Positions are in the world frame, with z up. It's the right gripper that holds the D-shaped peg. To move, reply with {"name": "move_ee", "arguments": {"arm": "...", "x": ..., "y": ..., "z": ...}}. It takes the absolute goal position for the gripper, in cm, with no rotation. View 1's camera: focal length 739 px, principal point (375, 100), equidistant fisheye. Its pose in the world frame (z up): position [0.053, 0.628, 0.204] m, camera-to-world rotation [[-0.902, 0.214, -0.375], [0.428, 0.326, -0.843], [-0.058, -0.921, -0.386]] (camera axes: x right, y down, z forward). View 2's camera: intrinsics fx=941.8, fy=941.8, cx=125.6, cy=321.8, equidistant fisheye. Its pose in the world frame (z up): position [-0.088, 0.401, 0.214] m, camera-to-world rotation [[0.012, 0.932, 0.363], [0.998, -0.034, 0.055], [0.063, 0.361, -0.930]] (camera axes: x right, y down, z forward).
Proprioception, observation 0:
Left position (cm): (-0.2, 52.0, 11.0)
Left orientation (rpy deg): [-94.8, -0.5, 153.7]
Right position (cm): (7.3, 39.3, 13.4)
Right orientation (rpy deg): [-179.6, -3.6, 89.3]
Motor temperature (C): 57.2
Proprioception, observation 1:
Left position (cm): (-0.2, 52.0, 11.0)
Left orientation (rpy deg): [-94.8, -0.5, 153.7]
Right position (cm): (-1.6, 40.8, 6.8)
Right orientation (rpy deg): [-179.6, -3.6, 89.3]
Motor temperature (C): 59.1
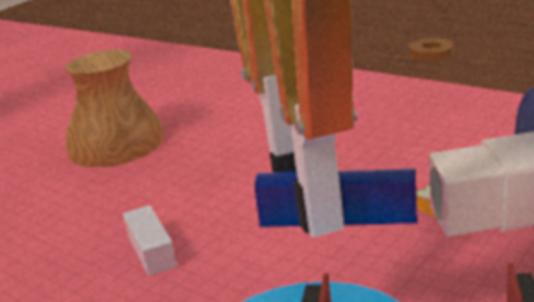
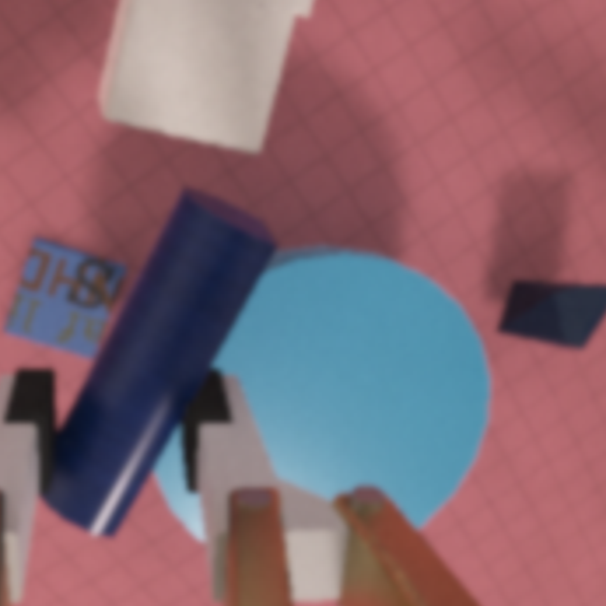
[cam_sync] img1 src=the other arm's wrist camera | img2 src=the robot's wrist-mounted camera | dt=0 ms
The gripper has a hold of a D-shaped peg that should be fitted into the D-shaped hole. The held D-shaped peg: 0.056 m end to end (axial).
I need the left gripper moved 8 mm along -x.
{"name": "move_ee", "arguments": {"arm": "left", "x": -1.0, "y": 52.0, "z": 11.0}}
